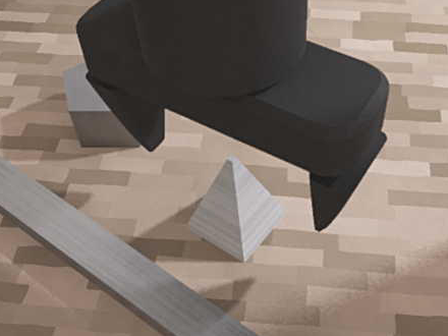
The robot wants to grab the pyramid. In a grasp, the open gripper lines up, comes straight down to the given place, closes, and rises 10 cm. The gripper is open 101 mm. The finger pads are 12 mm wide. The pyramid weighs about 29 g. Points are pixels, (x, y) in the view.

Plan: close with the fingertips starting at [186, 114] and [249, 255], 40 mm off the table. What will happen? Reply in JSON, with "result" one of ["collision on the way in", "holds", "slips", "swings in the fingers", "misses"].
{"result": "slips"}
